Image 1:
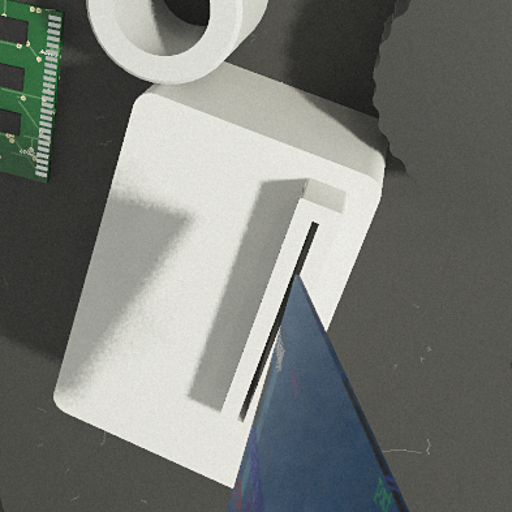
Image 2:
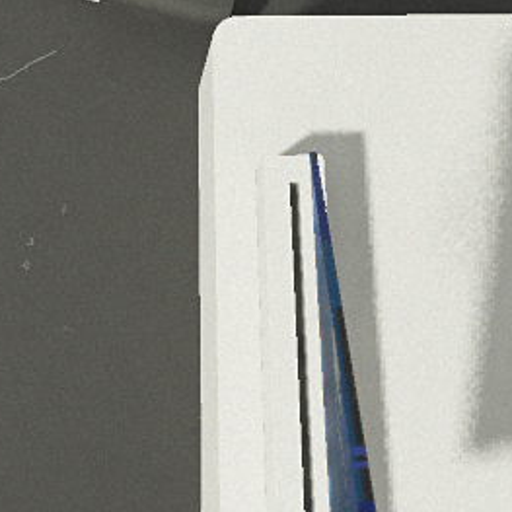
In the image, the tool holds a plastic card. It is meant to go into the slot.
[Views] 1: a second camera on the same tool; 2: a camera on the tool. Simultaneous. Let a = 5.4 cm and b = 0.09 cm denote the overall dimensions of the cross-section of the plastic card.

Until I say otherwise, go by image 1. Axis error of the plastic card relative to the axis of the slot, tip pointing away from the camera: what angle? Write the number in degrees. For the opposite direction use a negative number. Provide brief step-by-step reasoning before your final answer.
Tip at (255, 418)
20 mm back along its center line: (261, 471)
If it were straight, that would be at (228, 508)
The difference has a component of 37.7 px toward the camera
At about 4.99 px/mm, that's 37.7 / 4.99 = 7.6 mm
Its rear end leans asin(7.6 / 20) = 22° that way, so its tip points away from the camera
Answer: +22
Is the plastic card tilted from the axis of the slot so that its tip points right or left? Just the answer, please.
left
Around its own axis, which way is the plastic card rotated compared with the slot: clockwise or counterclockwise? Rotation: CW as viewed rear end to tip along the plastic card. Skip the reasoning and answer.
counterclockwise
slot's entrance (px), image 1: (275, 327)
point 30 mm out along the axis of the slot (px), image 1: (244, 426)
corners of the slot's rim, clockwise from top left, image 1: (310, 224), (318, 227), (244, 420), (237, 417)
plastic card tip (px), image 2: (325, 375)
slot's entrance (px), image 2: (303, 377)
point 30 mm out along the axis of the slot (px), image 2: (340, 372)
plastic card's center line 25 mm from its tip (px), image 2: (336, 478)
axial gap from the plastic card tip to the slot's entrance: 27.5 mm
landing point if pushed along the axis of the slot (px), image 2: (293, 380)
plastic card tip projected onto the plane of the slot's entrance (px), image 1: (282, 328)
